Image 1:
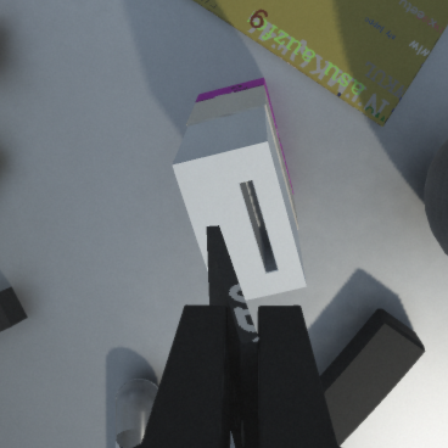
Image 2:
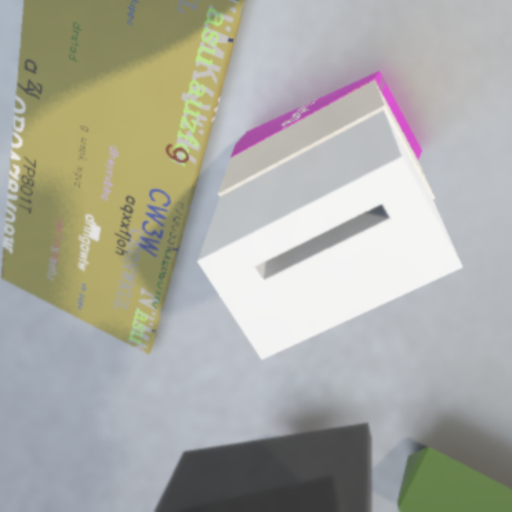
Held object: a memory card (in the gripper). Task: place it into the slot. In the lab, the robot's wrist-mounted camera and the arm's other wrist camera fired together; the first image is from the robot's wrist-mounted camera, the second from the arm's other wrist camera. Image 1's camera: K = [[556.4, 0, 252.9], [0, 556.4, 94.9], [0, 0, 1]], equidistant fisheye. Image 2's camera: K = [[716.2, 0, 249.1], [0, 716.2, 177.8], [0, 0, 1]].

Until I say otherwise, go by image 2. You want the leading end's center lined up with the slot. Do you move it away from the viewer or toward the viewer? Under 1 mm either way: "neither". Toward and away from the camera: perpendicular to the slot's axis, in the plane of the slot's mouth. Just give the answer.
Toward
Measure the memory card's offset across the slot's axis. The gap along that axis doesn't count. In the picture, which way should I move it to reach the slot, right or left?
right
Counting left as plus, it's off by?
6 mm
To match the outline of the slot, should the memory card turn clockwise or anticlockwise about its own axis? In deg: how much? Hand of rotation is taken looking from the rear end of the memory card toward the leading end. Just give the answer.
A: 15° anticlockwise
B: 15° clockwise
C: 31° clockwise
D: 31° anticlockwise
A
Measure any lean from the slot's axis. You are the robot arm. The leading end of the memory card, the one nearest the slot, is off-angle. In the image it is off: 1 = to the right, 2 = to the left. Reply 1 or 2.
1
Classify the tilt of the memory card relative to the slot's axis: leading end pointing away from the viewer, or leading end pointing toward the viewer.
Away
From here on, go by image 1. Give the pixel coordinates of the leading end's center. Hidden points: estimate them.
[214, 289]
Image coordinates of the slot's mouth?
[259, 228]
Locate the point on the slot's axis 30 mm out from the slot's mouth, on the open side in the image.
[260, 297]
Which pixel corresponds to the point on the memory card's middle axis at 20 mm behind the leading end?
[234, 360]
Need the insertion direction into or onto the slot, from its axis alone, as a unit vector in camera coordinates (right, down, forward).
[0.00, -0.22, 0.98]
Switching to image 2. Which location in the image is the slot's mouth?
[320, 243]
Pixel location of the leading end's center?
[275, 444]
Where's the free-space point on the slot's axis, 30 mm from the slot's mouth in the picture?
[322, 336]
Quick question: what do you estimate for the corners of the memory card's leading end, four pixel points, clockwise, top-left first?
[183, 450], [368, 421], [372, 437], [188, 465]
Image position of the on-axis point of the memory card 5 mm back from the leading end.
[270, 465]
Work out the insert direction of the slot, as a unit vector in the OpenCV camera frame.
[0.08, -0.33, 0.94]
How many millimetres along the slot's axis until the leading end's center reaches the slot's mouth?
40 mm
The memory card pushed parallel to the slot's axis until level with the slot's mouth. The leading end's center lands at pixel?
[286, 292]
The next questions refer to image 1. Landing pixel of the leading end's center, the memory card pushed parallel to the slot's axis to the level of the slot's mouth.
[225, 197]
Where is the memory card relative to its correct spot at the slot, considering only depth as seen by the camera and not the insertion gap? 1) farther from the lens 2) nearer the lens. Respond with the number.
2
